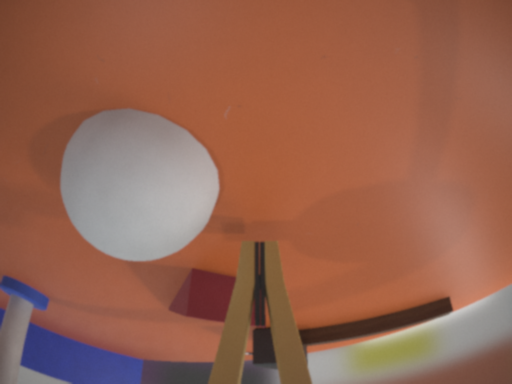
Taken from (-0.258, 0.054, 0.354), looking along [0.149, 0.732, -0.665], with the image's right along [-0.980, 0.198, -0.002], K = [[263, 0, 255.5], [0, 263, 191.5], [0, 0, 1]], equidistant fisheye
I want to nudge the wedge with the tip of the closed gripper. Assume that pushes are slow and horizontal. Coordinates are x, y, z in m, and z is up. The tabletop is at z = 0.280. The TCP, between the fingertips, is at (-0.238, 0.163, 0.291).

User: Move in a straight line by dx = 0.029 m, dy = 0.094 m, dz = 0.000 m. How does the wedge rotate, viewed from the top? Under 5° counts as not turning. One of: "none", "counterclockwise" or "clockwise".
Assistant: clockwise

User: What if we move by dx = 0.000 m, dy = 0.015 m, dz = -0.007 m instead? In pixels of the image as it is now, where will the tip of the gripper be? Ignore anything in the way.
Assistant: (264, 249)

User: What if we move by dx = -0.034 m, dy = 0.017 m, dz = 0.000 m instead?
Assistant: (329, 256)
